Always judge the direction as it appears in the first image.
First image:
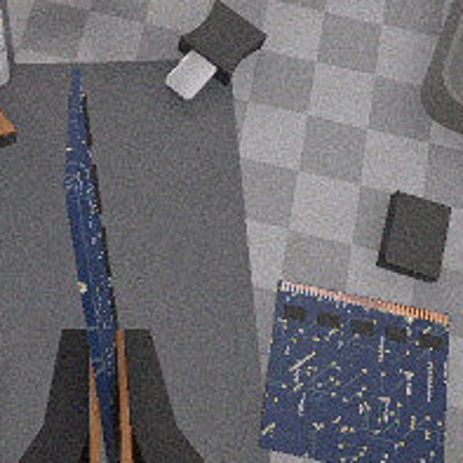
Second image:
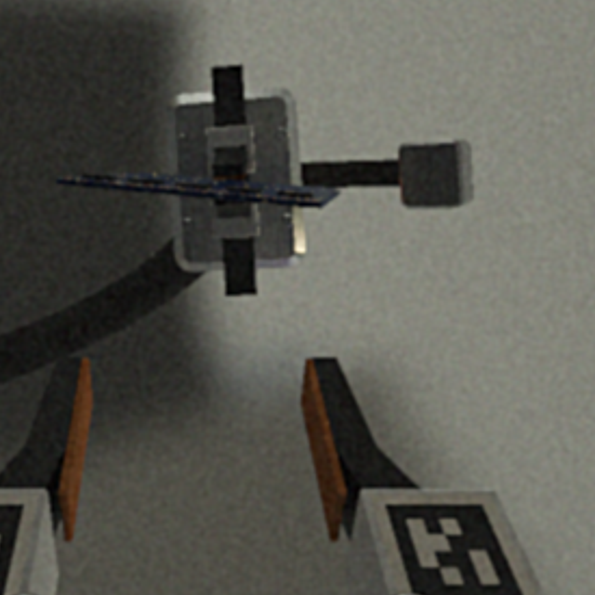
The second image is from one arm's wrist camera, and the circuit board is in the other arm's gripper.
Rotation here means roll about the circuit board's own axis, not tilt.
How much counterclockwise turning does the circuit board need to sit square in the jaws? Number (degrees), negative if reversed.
-8
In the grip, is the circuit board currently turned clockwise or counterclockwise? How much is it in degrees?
8 degrees counterclockwise
